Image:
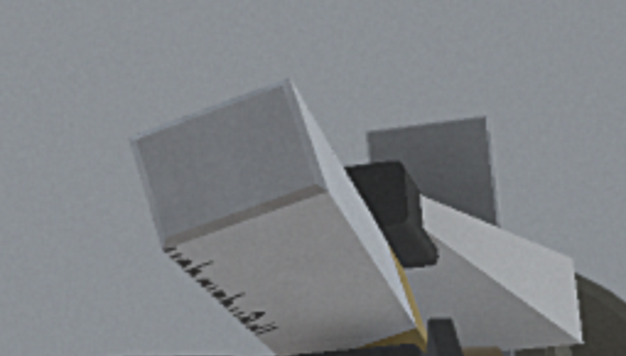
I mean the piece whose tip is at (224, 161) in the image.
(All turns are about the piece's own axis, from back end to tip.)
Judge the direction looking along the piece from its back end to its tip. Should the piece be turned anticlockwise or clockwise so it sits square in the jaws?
anticlockwise

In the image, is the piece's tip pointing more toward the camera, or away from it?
toward

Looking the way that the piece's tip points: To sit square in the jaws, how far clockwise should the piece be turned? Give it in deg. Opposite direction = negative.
-14

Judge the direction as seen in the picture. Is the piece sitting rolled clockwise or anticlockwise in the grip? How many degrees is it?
14° anticlockwise
